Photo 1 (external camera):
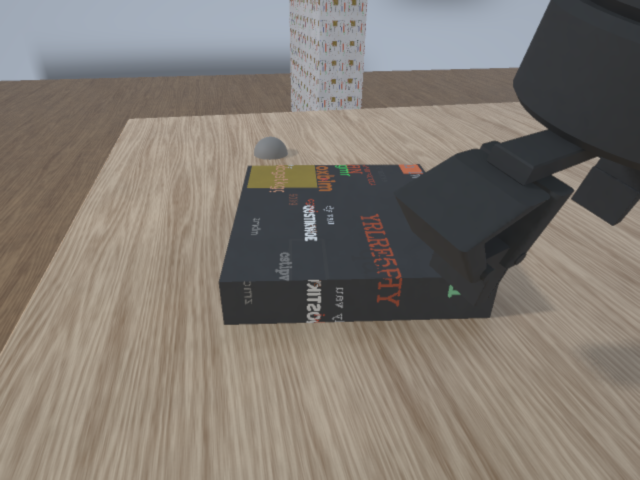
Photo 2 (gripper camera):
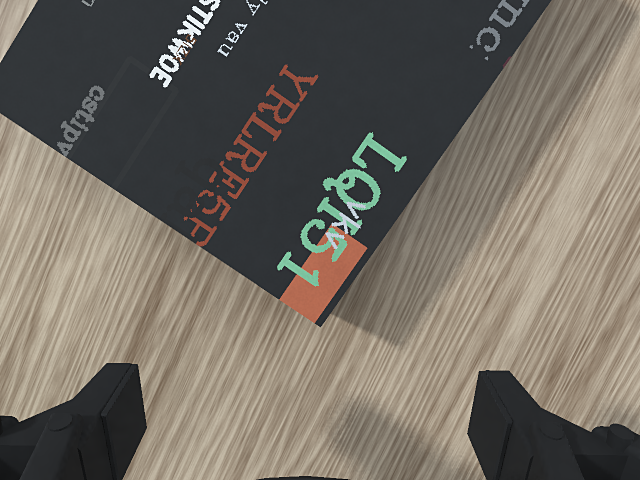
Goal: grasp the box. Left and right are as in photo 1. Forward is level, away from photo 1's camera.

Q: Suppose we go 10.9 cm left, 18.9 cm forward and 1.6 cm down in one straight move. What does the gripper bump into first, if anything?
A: Nothing
